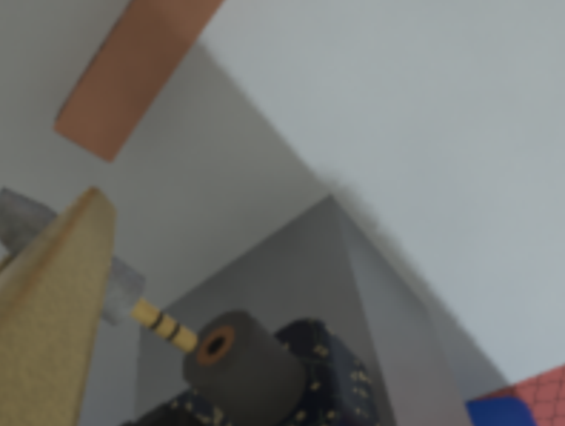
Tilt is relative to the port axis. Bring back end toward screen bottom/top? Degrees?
Toward screen top, 8°
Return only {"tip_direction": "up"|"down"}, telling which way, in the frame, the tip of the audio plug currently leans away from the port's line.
{"tip_direction": "up"}
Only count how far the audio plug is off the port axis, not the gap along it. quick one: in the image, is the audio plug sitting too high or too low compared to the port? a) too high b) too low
b
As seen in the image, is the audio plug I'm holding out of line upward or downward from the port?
downward
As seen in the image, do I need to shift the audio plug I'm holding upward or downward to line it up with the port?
upward
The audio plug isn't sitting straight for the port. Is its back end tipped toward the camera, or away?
Away
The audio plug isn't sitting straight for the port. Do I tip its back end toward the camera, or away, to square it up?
Toward
